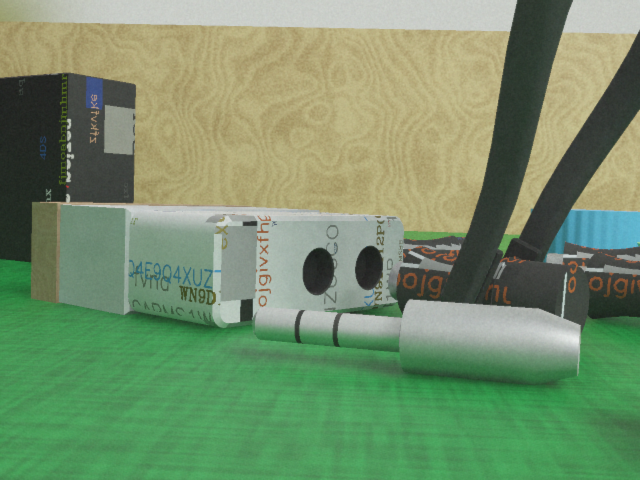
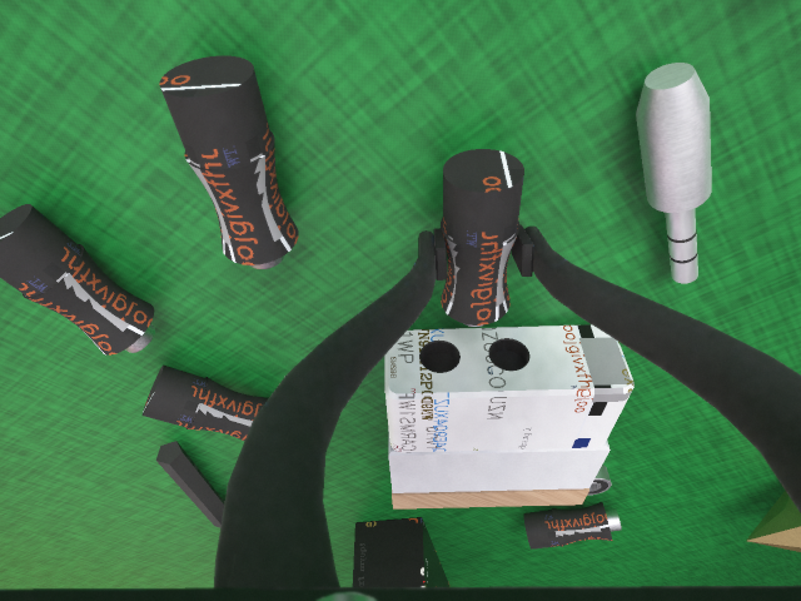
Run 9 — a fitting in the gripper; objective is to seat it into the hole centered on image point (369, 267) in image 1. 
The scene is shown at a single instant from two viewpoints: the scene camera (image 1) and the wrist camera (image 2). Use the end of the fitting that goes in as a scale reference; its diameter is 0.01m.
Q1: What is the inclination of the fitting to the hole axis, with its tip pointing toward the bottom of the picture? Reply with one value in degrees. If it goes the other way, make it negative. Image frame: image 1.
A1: -1.6
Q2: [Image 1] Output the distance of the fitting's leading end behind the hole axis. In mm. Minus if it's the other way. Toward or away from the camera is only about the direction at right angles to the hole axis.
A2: -9.0
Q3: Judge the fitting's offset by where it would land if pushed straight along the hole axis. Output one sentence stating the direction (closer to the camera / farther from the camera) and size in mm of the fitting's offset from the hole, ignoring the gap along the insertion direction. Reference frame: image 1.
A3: The fitting is 9.0 mm closer to the camera.
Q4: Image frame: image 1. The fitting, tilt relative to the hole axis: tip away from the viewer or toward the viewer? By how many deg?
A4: Toward, 1.6°
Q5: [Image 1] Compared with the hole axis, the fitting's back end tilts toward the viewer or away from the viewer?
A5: Away
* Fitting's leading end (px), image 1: (399, 280)
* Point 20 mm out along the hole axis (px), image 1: (430, 274)
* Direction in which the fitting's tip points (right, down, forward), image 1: [-0.76, -0.09, 0.64]
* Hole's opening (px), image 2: (439, 356)
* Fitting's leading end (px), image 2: (474, 314)
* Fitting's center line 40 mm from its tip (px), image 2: (481, 190)
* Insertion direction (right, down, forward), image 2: [0.03, 0.68, 0.73]
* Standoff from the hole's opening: 16.9 mm
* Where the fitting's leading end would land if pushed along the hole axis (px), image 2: (470, 351)
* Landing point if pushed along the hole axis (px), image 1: (347, 274)
